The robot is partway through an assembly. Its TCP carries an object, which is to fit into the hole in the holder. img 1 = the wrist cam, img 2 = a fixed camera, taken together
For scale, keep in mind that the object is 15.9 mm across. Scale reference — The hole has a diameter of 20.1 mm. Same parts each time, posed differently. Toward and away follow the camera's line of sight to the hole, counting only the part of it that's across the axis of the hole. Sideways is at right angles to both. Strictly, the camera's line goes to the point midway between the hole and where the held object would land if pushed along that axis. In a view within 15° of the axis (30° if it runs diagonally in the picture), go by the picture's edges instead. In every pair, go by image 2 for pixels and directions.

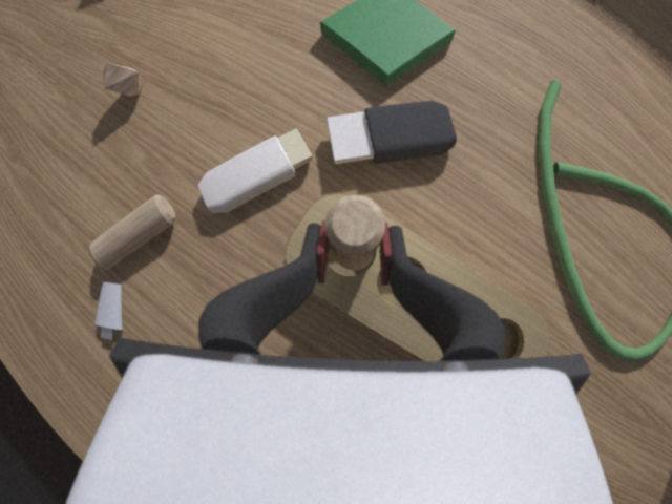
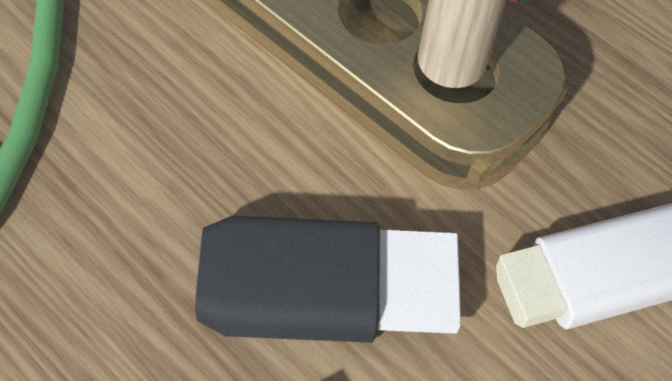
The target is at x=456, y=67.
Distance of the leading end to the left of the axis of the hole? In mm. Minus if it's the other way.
+1.4
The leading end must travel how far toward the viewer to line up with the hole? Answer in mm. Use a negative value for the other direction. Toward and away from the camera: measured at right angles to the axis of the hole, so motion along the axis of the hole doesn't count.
0.0
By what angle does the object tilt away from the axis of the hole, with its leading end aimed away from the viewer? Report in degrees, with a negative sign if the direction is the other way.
0
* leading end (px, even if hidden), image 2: x=451, y=64
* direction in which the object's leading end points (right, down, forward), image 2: [-0.04, 0.49, 0.87]

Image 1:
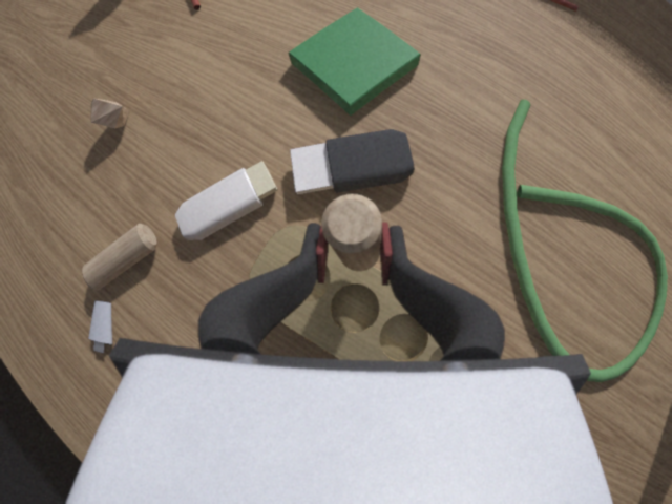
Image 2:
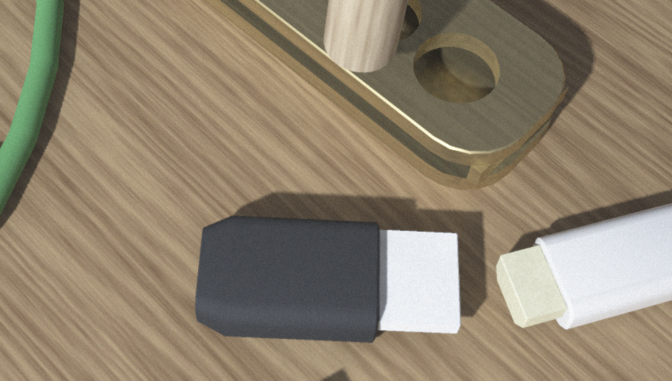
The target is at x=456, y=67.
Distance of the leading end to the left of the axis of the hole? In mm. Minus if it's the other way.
+22.1
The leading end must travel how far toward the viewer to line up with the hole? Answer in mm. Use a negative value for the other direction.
-8.8
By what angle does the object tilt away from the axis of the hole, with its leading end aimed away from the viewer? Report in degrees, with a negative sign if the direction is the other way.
+1
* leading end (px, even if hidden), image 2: x=359, y=47
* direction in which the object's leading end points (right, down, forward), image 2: [-0.08, 0.47, 0.88]

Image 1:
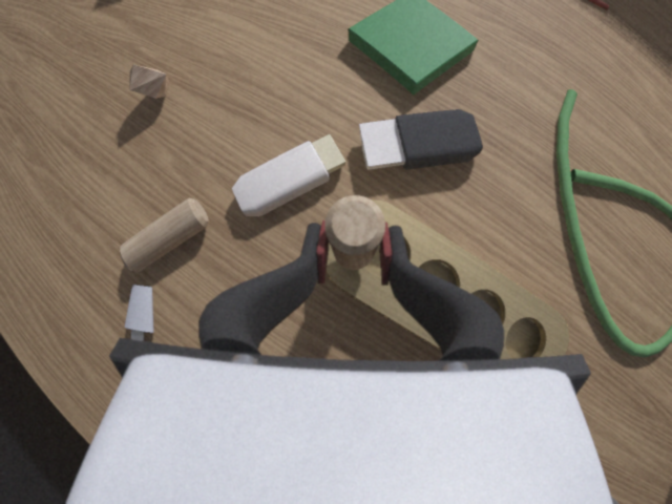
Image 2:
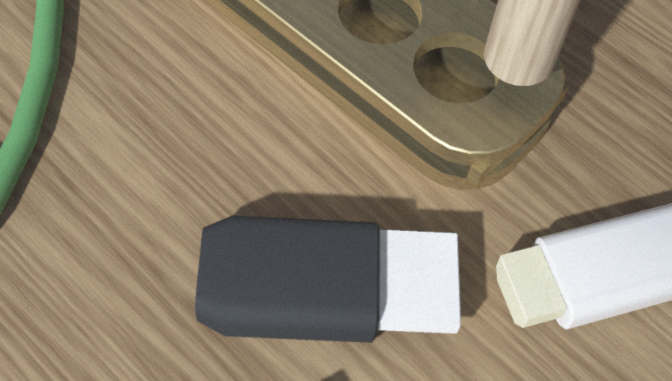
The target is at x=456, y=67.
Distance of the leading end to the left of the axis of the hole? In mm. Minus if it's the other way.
-12.9
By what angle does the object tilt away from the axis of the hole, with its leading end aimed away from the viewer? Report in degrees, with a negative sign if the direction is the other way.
0
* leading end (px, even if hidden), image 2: x=517, y=62
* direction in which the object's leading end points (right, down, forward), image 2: [-0.04, 0.49, 0.87]

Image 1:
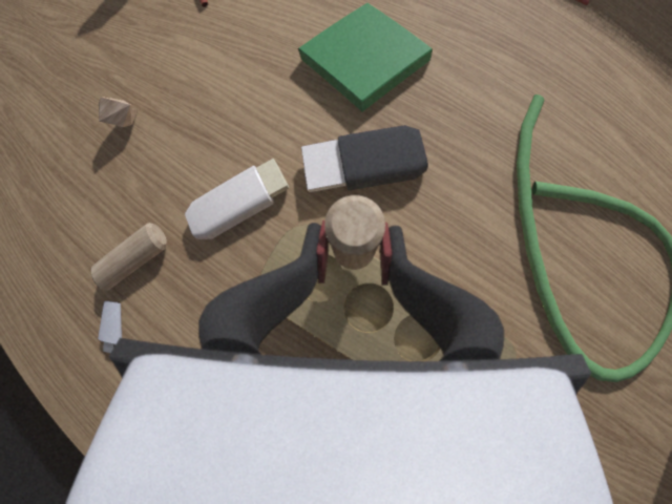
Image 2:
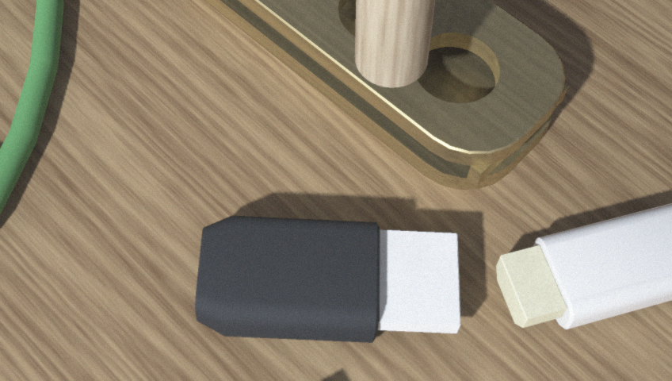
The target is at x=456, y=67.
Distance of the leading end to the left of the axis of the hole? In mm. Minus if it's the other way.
+14.5
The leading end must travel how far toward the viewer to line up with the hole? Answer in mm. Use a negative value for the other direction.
-9.9
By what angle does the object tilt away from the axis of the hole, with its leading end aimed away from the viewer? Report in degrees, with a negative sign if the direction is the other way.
0
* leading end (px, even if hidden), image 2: x=390, y=63
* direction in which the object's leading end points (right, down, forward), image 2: [0.01, 0.50, 0.86]

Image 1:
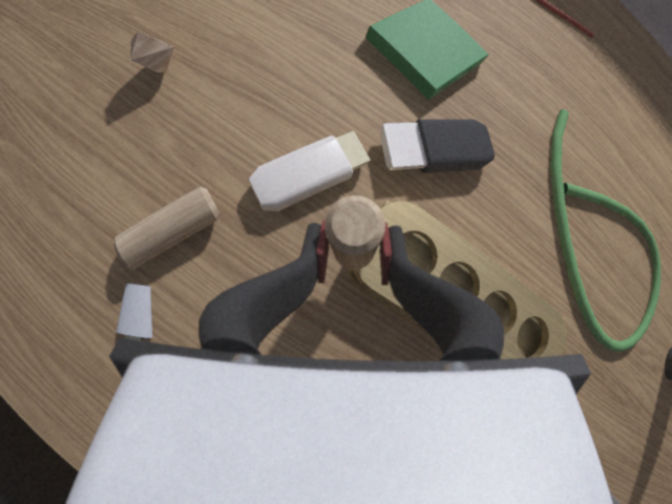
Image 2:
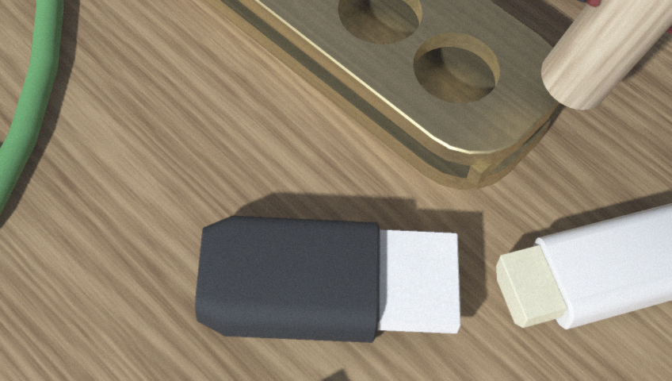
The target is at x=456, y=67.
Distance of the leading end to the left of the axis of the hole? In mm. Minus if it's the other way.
-25.6
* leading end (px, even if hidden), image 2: x=570, y=83
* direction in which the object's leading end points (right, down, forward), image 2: [-0.23, 0.44, 0.87]
